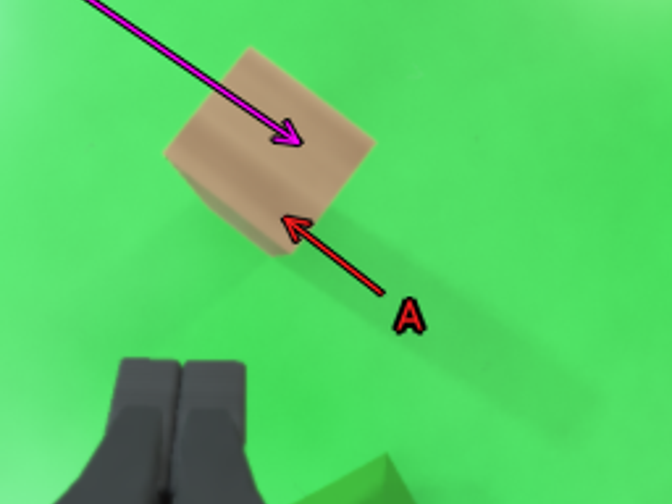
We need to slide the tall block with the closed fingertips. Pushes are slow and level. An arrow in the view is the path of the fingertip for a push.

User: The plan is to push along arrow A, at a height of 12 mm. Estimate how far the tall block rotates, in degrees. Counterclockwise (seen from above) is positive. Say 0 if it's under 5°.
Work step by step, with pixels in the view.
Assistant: The push goes from (381, 292) to (285, 219).
In the view, it goes mostly left.
The center of mass is at (263, 186). Projected to the push's height, it's at (261, 201).
The push's line passes through the center of mass.
Pushing left, through the center of mass, slides it with almost no turn.
Answer: 0
